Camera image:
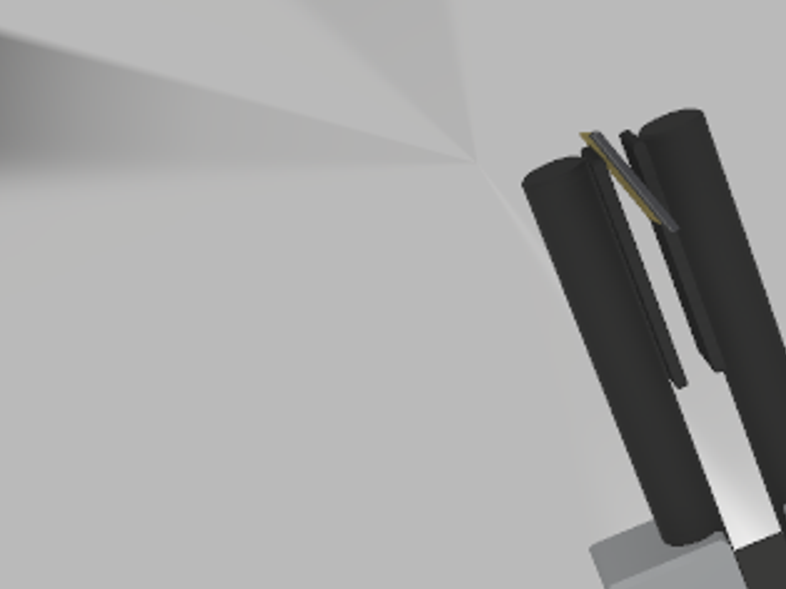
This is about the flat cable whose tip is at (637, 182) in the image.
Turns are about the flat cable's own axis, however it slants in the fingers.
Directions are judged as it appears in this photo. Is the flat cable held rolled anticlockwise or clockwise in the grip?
Anticlockwise
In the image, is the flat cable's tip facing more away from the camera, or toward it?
Toward
